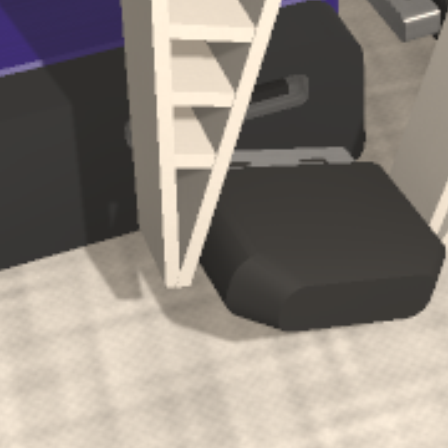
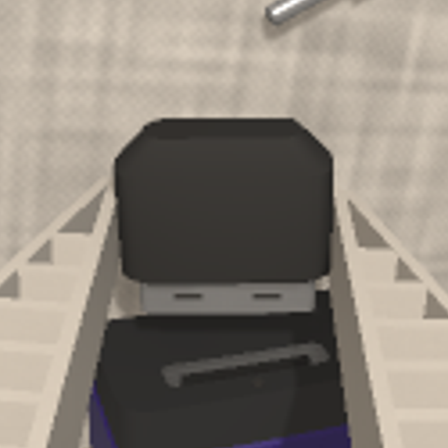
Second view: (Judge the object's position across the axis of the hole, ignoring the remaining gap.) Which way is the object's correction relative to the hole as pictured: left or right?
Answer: Right
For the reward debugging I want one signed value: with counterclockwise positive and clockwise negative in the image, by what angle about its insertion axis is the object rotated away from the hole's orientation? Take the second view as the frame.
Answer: -19.5°
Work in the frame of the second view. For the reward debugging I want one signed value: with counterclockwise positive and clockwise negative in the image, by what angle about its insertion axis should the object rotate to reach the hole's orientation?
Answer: 19.5°
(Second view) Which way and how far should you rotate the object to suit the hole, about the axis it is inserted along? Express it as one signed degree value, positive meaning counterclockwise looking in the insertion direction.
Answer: +19.5°
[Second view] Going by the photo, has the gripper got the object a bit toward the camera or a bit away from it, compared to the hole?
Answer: A bit away from the camera, 2.4 mm.
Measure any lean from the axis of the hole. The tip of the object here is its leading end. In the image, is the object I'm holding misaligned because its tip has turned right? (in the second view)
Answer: Yes
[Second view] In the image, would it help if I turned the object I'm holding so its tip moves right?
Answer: No
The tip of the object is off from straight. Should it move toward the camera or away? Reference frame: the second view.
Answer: toward
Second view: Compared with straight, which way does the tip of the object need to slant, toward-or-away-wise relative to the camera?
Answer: Toward the camera
